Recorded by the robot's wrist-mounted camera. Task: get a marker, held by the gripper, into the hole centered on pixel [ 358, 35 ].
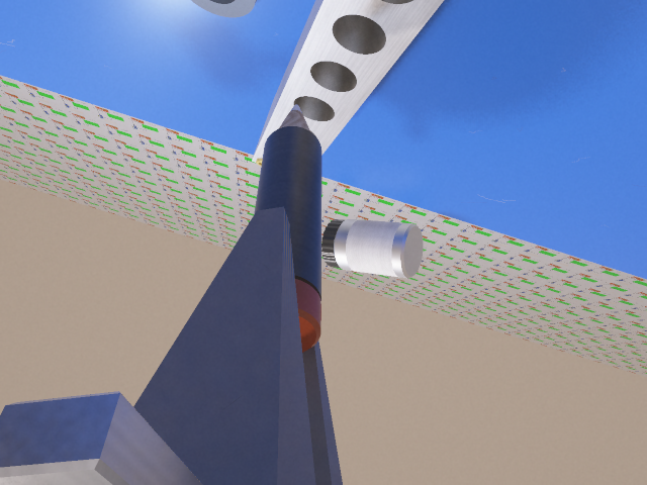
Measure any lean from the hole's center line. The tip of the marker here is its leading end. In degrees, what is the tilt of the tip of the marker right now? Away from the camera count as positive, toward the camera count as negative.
+32°

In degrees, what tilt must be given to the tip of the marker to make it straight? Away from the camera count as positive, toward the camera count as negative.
-32°

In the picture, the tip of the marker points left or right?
left

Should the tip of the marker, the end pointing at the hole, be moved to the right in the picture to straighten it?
Yes

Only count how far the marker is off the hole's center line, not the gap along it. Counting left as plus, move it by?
-13 mm

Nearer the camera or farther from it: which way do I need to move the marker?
Nearer the camera.

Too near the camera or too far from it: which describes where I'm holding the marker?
Too far from it.

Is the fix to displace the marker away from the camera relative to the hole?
No
